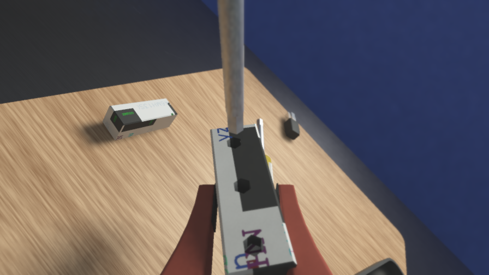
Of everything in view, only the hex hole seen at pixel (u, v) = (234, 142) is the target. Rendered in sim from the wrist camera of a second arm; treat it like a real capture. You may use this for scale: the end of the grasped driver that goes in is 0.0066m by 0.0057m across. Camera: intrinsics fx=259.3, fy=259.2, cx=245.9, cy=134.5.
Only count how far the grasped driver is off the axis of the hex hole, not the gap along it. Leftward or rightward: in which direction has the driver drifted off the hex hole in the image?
Rightward
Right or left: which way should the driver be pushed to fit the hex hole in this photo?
It should be pushed to the left.
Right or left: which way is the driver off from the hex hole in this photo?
It's off to the right.
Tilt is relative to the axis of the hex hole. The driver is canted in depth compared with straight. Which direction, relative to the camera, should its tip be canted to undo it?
Toward the camera
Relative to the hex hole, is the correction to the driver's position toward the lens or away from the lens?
Away from the lens
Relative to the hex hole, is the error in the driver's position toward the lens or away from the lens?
Toward the lens
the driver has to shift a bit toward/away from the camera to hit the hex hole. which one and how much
away, 8.3 mm
